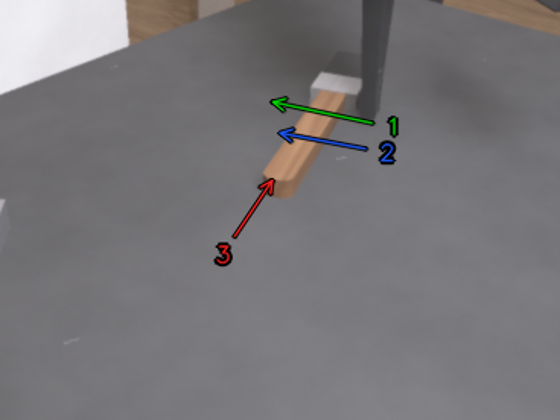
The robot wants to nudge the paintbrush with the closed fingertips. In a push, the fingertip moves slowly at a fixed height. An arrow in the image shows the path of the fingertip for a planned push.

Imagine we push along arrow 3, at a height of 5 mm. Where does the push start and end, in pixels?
From (234, 236) to (272, 180)

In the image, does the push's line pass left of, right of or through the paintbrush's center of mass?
Through it

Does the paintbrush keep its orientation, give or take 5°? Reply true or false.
true
